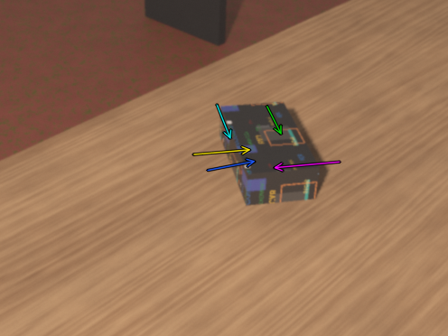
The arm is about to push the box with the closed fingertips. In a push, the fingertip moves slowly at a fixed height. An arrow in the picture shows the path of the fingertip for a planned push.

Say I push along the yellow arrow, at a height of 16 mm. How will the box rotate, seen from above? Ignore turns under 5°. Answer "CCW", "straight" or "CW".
straight

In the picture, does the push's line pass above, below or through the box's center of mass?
Through it

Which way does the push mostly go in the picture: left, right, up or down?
right

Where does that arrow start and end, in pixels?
From (193, 154) to (249, 149)
